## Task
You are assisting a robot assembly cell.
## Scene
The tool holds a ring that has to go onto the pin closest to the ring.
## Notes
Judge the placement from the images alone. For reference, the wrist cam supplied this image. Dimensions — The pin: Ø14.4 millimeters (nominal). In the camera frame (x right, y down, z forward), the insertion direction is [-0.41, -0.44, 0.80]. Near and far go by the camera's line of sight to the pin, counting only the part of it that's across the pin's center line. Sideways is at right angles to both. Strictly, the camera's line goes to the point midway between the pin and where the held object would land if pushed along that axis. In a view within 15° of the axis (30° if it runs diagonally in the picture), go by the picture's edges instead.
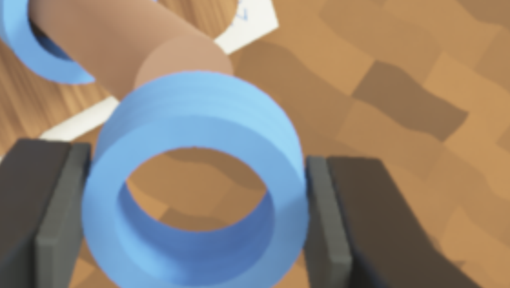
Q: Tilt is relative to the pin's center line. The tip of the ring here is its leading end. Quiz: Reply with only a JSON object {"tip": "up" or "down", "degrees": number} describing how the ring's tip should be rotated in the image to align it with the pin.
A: {"tip": "down", "degrees": 19.7}

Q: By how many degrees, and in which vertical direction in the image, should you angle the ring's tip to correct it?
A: 19.7° down

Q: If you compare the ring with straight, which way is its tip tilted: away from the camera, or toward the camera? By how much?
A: Away from the camera, 18.8 degrees

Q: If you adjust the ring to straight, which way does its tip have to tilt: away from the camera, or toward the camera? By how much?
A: Toward the camera, 18.8 degrees

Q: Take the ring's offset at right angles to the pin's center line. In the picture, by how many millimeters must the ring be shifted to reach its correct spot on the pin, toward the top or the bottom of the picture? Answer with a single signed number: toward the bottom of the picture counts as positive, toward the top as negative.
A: -6.6 mm

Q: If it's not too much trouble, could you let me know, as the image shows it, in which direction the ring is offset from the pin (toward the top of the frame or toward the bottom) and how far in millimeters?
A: Toward the bottom of the frame, 6.6 mm

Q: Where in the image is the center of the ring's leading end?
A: [197, 168]

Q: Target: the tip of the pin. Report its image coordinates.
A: [184, 88]

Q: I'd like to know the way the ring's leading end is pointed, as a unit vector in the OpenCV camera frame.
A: [0.05, -0.50, 0.86]

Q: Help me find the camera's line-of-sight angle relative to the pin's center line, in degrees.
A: 32.5°

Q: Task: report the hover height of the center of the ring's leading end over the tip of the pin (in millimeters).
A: 9.7 mm

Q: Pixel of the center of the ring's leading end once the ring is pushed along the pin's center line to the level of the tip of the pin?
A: [166, 139]

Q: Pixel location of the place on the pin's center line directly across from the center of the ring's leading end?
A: [217, 114]
